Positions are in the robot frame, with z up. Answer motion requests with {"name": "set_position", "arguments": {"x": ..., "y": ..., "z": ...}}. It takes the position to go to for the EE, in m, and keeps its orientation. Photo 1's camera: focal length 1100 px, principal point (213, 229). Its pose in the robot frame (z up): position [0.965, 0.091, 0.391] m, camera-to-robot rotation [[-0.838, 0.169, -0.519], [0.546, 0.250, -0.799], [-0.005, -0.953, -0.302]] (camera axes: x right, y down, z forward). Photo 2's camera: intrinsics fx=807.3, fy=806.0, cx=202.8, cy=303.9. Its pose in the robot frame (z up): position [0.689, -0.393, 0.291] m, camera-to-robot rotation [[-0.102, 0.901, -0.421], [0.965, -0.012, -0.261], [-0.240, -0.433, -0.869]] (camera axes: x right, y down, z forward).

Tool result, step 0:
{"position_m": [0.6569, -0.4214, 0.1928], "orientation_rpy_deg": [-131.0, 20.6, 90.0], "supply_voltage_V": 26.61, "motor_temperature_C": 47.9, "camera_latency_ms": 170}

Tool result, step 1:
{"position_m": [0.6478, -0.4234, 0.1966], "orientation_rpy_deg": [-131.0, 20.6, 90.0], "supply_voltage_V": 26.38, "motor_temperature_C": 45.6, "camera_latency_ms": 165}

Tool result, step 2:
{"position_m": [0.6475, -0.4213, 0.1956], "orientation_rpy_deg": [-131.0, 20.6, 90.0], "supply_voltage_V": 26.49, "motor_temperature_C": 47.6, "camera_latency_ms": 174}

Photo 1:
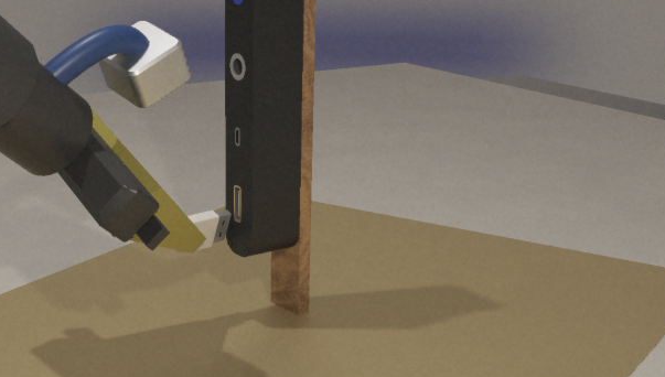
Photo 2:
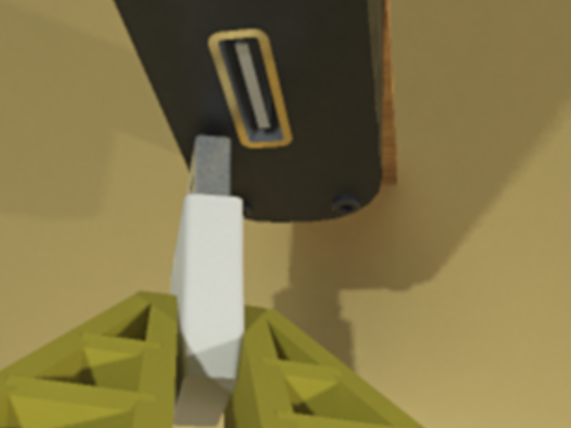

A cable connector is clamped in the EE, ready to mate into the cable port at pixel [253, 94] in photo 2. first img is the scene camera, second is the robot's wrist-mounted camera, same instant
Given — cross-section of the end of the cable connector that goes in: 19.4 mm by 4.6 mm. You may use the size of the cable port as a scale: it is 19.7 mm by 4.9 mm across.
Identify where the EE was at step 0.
[0.6569, -0.4214, 0.1928]
